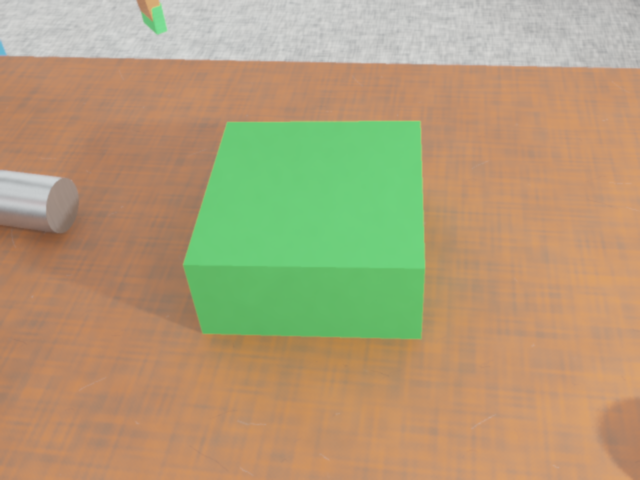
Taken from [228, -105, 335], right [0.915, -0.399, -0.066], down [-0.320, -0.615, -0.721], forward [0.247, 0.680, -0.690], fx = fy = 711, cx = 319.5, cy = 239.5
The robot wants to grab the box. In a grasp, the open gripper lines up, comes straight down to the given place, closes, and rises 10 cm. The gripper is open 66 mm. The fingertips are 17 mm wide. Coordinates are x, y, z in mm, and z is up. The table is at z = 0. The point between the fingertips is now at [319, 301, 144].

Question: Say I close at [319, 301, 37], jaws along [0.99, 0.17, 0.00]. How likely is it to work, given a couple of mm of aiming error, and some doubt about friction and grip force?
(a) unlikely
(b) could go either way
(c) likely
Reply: a
